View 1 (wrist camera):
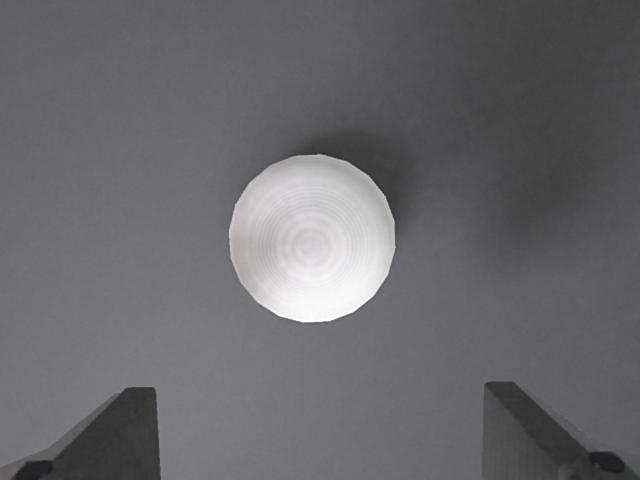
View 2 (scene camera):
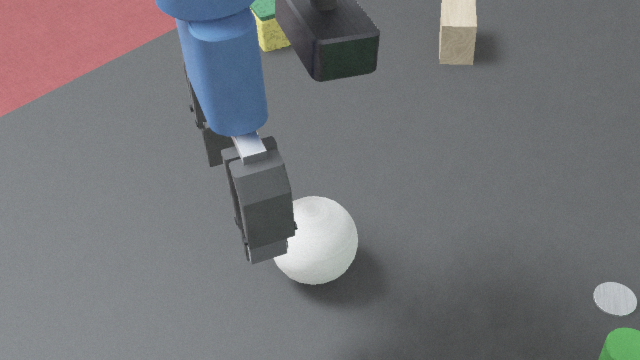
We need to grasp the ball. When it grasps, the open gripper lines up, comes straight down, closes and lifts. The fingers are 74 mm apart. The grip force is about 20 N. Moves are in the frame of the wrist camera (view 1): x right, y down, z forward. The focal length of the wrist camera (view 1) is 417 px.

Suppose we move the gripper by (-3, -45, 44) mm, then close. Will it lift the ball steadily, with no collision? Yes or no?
Yes

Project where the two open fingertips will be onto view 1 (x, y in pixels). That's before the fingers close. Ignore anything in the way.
(199, 240) and (421, 237)

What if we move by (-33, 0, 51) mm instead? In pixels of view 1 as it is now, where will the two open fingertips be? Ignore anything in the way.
(121, 367) and (332, 364)

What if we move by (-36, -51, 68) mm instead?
(135, 223) and (323, 221)

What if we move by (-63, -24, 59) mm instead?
(51, 296) and (251, 293)

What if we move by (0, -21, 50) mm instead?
(214, 307) and (426, 304)

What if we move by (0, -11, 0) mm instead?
(159, 385) and (482, 380)
